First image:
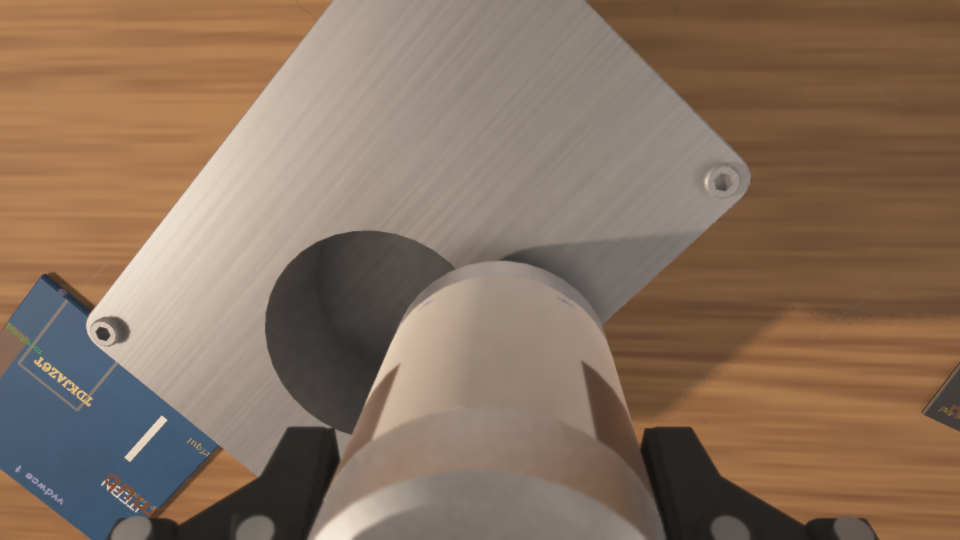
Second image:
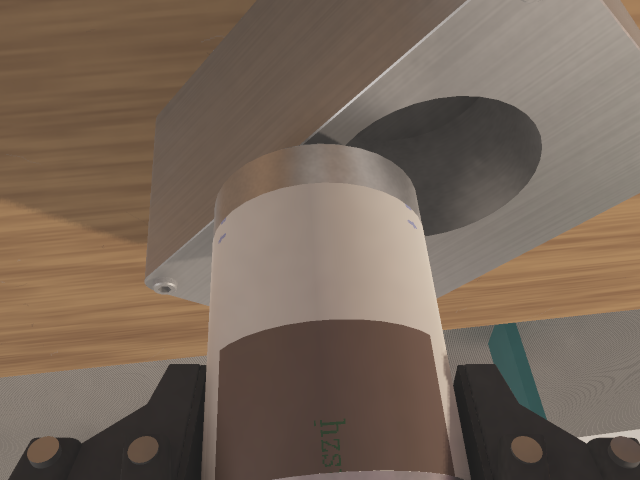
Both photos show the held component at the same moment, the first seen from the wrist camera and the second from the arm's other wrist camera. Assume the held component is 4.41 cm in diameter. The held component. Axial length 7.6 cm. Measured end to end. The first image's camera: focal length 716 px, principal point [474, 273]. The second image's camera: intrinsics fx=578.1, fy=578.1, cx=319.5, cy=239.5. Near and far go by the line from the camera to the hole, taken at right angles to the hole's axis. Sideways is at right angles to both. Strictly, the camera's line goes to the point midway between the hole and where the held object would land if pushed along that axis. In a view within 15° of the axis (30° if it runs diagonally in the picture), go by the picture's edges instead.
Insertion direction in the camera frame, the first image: [0.11, -0.31, 0.95]
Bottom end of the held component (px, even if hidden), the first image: [500, 360]

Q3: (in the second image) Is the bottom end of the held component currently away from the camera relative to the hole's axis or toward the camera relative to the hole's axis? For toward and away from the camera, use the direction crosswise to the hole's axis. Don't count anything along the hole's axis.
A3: Toward

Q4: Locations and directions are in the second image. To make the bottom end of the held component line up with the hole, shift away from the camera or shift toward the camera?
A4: Away
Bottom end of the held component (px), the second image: [315, 205]
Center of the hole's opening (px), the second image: [432, 177]
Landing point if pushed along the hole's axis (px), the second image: [313, 185]
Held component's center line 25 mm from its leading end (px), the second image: [322, 306]
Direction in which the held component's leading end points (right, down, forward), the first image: [0.06, -0.30, 0.95]

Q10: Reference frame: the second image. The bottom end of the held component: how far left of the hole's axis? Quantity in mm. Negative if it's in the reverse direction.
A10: 27.1

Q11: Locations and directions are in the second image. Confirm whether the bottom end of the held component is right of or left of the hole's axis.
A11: Left
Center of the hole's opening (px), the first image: [374, 340]
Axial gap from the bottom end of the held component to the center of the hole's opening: 5.8 mm
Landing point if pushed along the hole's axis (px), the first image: [502, 348]
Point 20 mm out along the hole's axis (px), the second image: [453, 250]
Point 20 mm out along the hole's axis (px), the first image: [350, 381]
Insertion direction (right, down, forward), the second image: [-0.11, -0.83, 0.55]
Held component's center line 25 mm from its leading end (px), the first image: [496, 421]

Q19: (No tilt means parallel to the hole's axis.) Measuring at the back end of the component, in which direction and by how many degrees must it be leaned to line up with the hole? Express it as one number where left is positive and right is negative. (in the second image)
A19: -3°

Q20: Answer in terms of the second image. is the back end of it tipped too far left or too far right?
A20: left

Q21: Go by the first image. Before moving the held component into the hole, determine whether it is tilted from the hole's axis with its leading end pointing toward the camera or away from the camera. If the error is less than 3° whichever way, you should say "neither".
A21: neither

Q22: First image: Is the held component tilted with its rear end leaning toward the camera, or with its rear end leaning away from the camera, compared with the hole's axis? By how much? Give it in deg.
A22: Toward, 1°

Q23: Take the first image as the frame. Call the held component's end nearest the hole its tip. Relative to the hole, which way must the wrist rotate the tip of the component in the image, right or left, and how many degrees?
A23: Right, 2 degrees
